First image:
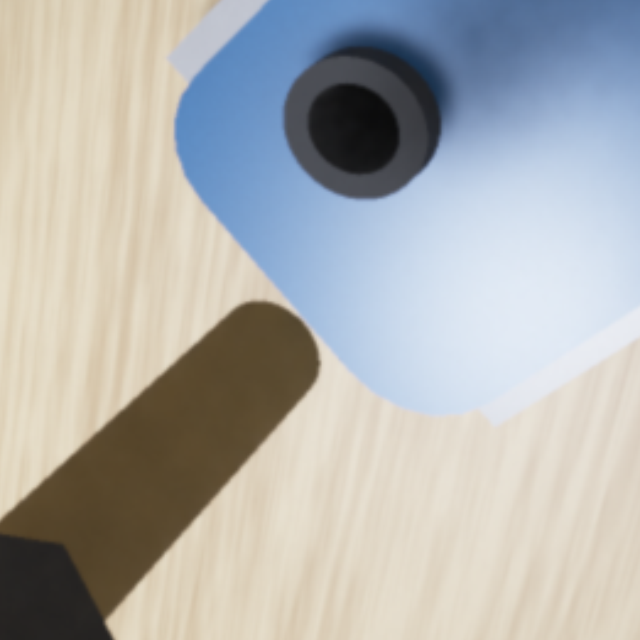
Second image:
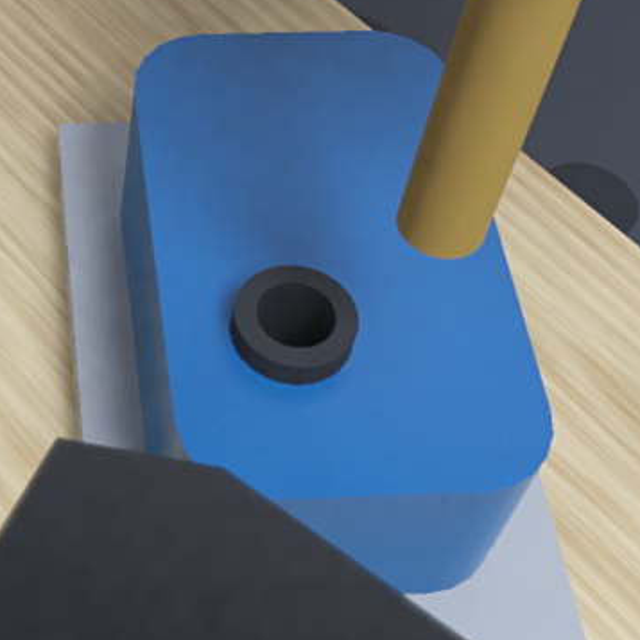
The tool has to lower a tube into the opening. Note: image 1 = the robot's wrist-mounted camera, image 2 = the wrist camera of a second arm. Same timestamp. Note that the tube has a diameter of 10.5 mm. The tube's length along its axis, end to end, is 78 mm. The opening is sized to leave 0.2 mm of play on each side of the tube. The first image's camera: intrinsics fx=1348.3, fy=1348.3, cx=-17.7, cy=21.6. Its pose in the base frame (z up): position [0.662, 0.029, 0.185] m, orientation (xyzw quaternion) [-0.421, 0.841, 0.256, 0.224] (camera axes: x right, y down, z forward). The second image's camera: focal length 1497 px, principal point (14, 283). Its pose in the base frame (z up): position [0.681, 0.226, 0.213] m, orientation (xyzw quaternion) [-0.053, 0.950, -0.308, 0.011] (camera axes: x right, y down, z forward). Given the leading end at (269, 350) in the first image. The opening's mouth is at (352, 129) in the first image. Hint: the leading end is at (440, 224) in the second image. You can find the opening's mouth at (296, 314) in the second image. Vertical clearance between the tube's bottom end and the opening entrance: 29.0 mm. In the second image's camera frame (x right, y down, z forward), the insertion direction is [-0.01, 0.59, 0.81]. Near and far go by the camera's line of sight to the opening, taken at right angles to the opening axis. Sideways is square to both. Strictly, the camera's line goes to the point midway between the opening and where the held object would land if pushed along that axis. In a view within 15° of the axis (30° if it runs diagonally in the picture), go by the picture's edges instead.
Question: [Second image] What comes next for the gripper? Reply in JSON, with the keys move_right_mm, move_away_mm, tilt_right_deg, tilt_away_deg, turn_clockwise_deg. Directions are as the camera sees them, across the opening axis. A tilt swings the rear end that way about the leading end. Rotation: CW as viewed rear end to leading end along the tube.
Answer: {"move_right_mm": -13.4, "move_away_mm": 2.1, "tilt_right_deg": 1, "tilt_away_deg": -2, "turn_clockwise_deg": 0}
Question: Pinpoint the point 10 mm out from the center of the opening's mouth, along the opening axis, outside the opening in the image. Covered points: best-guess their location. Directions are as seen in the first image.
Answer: (317, 157)
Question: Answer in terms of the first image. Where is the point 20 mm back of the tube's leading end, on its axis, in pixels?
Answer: (174, 446)
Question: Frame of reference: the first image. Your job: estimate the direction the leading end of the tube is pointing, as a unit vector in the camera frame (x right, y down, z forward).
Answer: [0.58, -0.22, 0.79]
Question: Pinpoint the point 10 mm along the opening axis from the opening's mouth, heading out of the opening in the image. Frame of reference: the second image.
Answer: (308, 271)
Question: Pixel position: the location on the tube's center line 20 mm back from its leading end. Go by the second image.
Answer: (483, 105)
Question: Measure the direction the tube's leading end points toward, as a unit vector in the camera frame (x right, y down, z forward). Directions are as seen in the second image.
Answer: [-0.01, 0.61, 0.79]
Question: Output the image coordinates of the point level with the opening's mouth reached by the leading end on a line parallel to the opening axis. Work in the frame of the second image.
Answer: (388, 358)
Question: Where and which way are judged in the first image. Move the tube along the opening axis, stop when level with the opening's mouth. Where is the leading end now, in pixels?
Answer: (378, 241)
